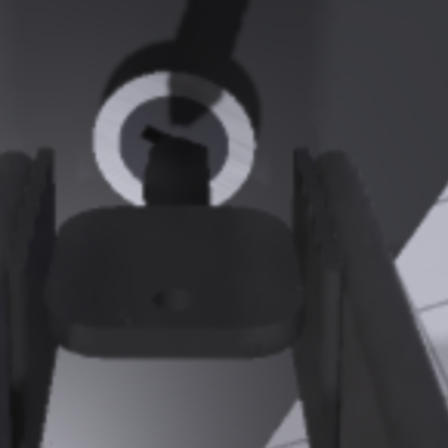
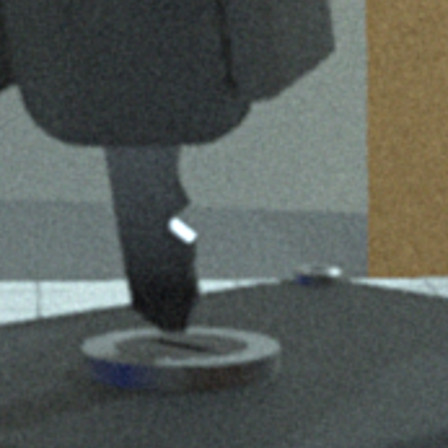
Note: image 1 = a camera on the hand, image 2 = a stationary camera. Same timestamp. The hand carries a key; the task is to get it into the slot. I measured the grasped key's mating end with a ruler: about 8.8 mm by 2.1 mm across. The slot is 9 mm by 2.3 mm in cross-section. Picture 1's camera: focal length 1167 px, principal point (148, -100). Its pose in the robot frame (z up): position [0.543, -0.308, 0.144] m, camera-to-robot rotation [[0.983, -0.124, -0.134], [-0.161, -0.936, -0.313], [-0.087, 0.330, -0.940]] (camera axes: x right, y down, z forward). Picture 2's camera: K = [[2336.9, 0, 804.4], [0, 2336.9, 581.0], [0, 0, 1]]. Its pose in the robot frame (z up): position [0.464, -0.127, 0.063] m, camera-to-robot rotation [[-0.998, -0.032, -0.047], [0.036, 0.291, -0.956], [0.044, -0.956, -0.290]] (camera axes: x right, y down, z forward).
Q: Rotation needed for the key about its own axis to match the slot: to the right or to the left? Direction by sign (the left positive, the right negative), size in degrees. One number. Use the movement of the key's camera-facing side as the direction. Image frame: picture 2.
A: 27

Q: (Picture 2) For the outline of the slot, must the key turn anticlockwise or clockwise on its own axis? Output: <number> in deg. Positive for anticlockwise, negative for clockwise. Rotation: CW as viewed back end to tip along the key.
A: -27

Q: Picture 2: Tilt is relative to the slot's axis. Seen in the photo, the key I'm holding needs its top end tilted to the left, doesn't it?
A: No

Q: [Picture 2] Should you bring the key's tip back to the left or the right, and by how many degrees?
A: The left, 7°

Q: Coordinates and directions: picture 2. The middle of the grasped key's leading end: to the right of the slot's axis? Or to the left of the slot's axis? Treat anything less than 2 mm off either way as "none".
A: none

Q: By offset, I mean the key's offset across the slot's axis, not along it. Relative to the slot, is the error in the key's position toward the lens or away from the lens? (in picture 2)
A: Toward the lens

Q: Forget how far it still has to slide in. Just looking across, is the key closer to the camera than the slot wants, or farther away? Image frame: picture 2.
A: closer

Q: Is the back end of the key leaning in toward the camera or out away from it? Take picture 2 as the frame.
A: toward

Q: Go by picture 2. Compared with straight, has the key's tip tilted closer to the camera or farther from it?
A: Farther from the camera.

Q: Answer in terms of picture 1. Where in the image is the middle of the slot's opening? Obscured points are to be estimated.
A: (173, 145)

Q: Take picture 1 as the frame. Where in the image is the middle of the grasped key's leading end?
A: (173, 145)

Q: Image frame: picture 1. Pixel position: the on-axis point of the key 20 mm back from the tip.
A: (173, 214)

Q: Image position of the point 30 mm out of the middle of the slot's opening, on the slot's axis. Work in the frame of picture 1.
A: (155, 291)

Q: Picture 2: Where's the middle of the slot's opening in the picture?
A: (181, 346)

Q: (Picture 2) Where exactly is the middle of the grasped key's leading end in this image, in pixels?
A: (175, 330)

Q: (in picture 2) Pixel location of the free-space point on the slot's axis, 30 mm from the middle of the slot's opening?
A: (172, 73)

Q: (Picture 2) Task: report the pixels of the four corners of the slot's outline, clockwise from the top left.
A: (146, 341), (162, 338), (217, 350), (201, 353)

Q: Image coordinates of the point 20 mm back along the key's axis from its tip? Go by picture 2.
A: (147, 153)

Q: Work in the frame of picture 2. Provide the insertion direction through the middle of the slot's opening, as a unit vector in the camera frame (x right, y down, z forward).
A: [-0.04, 0.96, 0.29]

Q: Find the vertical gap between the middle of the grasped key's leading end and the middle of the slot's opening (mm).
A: 2.0 mm

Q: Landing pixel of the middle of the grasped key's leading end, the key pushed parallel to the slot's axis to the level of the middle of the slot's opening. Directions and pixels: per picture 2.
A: (176, 347)

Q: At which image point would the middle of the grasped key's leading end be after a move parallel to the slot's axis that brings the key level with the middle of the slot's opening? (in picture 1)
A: (174, 137)
